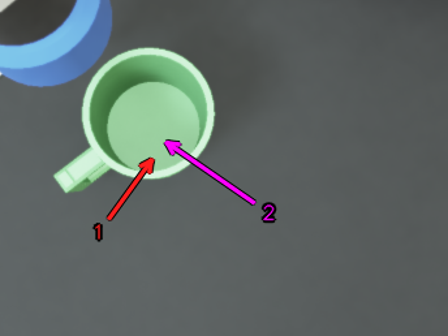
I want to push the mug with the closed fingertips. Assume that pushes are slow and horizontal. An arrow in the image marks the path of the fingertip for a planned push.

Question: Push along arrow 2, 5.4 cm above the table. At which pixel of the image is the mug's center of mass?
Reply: (143, 128)

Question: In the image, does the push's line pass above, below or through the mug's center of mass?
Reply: Through it

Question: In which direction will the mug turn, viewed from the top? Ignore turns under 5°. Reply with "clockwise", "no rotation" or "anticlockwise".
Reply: no rotation
